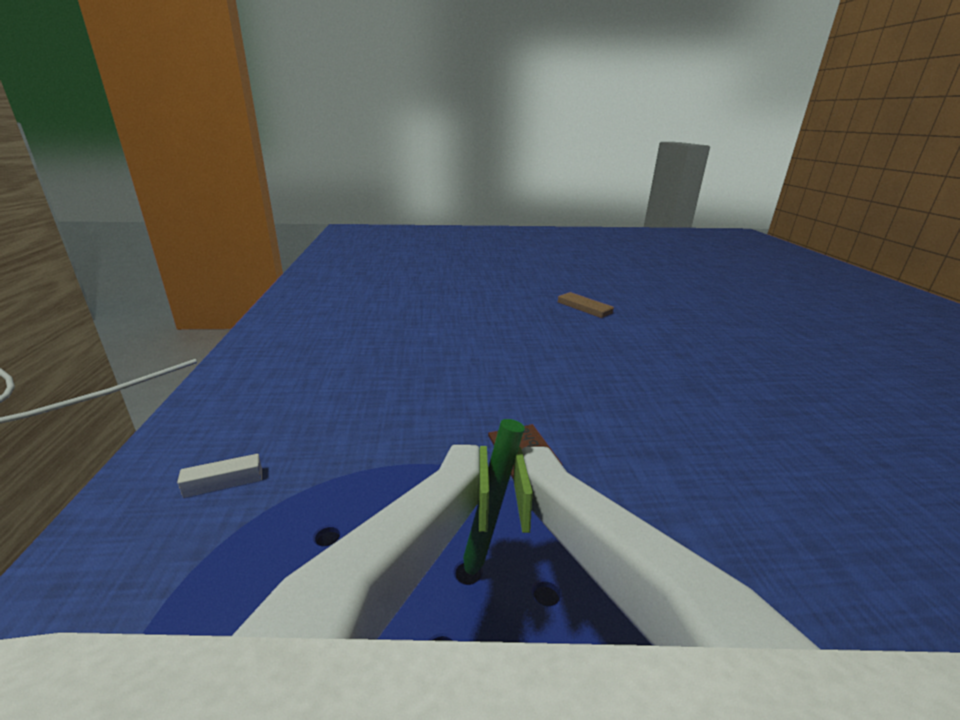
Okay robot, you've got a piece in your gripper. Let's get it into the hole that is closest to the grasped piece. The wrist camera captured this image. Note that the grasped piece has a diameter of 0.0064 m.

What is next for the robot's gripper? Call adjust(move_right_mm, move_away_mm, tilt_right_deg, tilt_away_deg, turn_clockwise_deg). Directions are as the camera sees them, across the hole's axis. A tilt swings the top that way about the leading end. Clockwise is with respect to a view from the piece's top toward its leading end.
adjust(-0.8, 0.5, -11, -7, 0)
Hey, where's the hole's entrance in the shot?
(468, 571)
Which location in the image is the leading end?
(471, 569)
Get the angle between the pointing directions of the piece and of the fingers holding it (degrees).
79°
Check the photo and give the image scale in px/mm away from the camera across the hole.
3.0
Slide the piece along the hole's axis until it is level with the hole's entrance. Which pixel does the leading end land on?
(471, 573)
